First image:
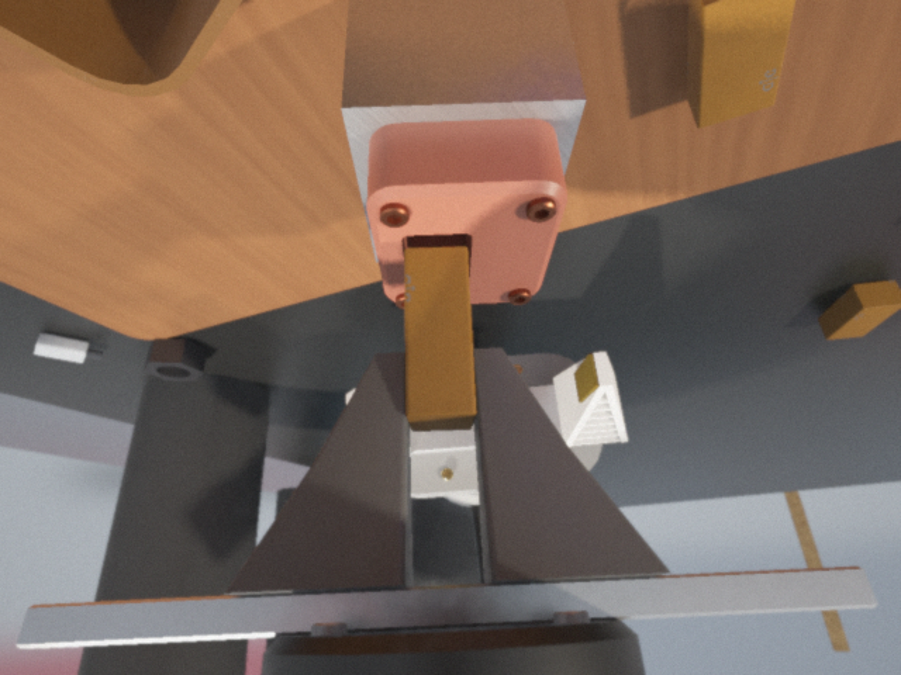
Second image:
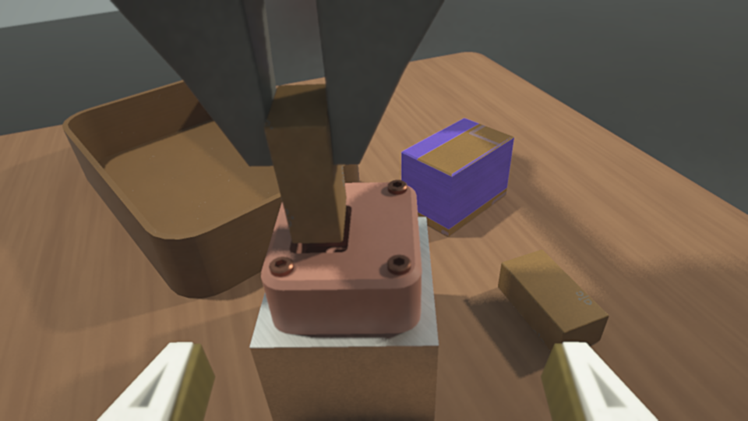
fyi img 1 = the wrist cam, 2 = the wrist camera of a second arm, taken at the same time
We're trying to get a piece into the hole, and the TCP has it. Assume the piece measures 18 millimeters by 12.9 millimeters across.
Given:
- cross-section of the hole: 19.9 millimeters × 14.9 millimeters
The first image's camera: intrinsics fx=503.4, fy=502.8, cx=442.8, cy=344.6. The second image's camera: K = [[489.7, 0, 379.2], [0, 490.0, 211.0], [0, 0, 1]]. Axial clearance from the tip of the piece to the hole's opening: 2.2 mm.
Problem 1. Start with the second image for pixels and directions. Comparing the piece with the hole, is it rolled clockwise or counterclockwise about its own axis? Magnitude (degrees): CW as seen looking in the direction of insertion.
0°
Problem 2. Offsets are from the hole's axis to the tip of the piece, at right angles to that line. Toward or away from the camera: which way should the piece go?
Toward the camera
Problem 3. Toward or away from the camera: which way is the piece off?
Away from the camera
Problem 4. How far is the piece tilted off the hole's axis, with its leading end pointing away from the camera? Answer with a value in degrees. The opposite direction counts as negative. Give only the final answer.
6
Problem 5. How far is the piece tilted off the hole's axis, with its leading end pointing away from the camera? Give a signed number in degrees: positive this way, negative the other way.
6
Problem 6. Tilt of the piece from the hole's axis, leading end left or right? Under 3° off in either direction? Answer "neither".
neither
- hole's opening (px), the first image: (437, 262)
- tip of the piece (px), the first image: (436, 267)
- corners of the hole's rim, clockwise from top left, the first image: (400, 235), (472, 233), (469, 284), (407, 286)
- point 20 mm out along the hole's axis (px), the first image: (441, 342)
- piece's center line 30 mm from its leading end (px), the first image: (440, 400)
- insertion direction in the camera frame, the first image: [-0.04, -0.90, 0.42]
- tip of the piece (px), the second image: (320, 218)
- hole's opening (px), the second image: (322, 227)
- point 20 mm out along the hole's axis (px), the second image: (313, 163)
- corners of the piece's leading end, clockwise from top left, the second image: (300, 197), (346, 195), (342, 242), (291, 244)
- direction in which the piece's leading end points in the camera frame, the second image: [0.05, 0.73, 0.68]
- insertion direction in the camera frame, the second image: [0.04, 0.80, 0.60]
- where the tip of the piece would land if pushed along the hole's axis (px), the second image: (321, 225)
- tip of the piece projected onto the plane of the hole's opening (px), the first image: (436, 259)
